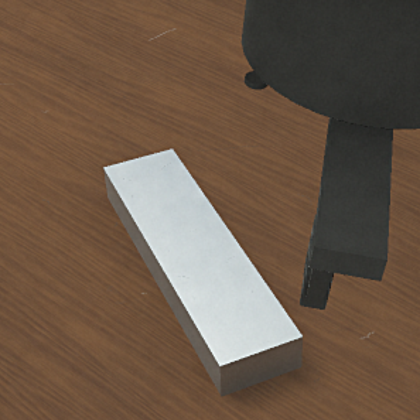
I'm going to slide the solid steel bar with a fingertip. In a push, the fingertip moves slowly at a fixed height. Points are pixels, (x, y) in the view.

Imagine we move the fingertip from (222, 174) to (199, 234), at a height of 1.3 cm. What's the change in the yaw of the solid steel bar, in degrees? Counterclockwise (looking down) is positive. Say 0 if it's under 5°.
9
